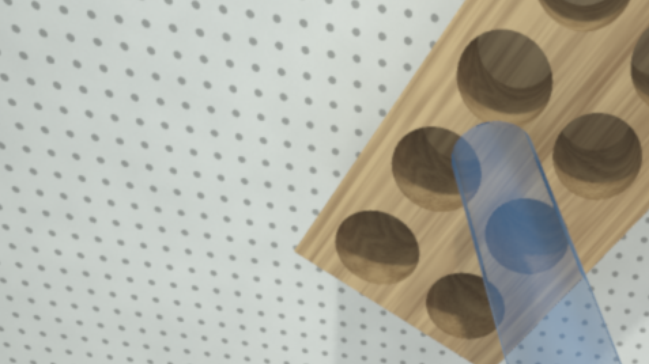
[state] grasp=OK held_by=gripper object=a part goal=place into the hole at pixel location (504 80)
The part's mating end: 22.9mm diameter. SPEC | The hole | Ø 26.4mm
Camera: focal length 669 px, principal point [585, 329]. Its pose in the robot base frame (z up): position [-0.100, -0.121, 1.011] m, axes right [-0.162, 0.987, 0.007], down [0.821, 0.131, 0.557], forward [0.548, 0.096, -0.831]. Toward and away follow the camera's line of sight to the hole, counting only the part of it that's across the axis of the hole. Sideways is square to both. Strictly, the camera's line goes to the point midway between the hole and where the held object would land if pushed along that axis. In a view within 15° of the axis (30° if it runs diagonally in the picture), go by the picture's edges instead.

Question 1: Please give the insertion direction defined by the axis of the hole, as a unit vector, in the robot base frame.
[0.00, 0.00, -1.00]
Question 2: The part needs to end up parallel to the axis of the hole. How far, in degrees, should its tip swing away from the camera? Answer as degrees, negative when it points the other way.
10
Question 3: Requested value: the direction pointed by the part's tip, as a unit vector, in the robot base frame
[-0.25, -0.32, -0.91]
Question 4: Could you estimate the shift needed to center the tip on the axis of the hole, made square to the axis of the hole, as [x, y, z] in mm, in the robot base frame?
[-17.2, 0.5, 0.0]
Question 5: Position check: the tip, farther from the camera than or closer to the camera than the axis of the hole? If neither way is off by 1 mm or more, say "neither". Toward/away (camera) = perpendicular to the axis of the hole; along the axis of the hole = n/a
farther
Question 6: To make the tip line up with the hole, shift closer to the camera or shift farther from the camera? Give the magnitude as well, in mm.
16.8 mm closer
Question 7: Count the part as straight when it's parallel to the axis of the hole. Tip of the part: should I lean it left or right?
Right.
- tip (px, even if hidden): [492, 155]
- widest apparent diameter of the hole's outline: 101 px
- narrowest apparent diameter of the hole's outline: 94 px
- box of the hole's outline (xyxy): [456, 29, 552, 128]
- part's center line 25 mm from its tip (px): [512, 215]
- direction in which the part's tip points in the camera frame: [-0.28, -0.76, 0.59]
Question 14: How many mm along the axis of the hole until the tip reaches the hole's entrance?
Can't tell exactly when looking along the axis: roughly 8 to 29 mm. A look from the side would settle it.
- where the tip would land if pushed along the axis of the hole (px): [497, 141]
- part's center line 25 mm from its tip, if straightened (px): [481, 190]
